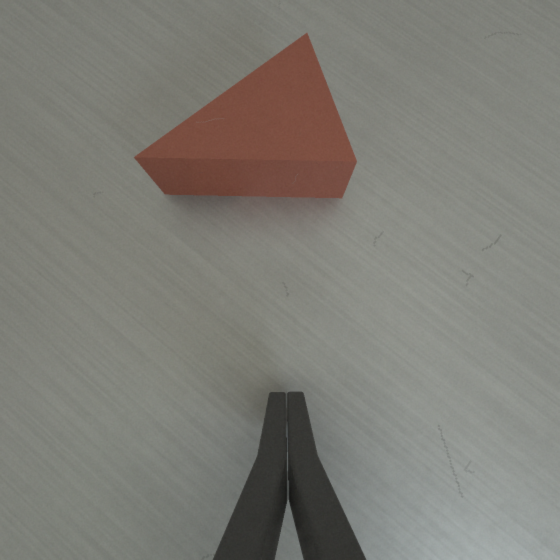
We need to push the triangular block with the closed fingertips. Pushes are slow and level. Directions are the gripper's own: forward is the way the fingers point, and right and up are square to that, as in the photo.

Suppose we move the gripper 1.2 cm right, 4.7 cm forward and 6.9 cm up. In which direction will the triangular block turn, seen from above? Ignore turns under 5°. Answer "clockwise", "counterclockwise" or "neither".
counterclockwise

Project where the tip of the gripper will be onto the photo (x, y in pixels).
(322, 118)

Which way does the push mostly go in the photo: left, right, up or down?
up

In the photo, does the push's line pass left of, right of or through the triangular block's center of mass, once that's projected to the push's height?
Right of it
